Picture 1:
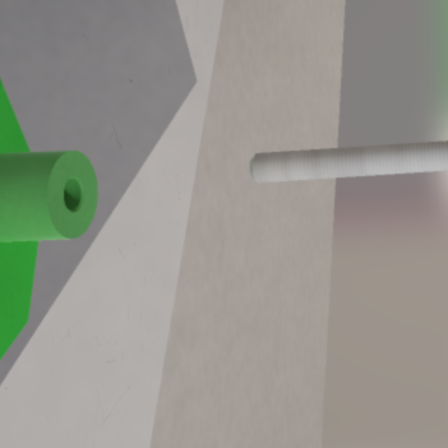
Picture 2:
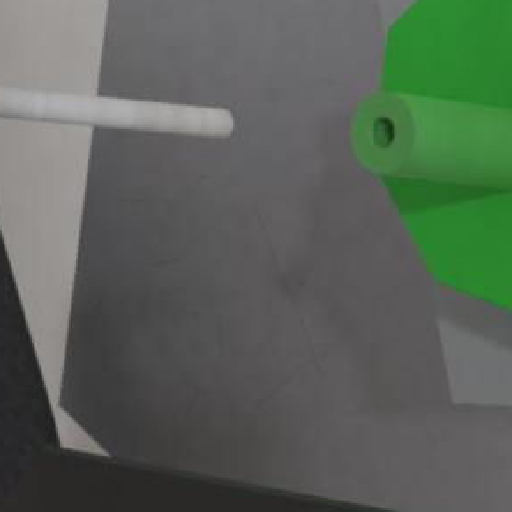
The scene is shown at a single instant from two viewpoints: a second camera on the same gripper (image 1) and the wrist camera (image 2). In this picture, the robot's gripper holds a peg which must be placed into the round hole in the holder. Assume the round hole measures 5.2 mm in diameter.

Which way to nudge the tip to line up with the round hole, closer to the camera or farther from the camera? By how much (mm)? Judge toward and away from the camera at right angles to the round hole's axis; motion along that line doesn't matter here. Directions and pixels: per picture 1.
Closer, 0.3 mm
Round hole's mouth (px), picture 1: (74, 194)
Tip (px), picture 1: (252, 168)
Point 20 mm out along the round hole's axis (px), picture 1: (198, 189)
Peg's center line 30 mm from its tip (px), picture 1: (433, 156)
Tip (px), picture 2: (227, 124)
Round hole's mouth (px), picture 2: (381, 132)
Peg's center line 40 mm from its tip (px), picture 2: (7, 102)
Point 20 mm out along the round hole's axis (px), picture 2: (281, 118)
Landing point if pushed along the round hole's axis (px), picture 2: (371, 143)
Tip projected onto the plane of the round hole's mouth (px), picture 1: (75, 175)
